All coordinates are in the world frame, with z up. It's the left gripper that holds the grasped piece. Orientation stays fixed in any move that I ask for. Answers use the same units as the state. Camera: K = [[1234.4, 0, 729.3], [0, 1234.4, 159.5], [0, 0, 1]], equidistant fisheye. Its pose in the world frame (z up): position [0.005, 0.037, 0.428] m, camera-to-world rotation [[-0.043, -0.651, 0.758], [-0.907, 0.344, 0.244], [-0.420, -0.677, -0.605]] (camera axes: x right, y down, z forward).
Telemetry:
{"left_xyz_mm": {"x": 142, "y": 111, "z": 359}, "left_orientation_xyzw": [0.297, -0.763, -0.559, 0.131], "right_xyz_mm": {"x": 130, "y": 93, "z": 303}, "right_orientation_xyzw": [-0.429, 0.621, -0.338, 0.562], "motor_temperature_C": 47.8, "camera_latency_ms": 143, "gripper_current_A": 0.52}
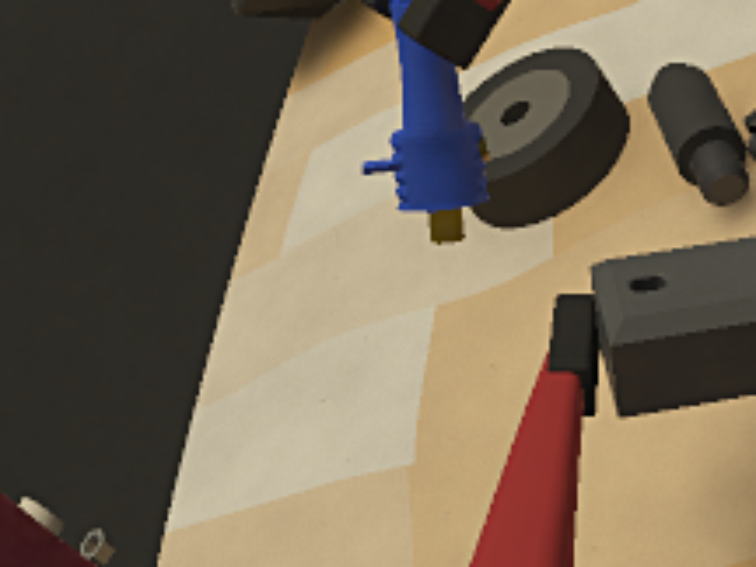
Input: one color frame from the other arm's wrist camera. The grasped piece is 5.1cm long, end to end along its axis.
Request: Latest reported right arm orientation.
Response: [-0.429, 0.621, -0.338, 0.562]
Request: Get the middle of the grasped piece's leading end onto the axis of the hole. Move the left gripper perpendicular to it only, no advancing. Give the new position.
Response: {"x": 135, "y": 84, "z": 348}
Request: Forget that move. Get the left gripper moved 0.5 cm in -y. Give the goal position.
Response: {"x": 142, "y": 106, "z": 359}
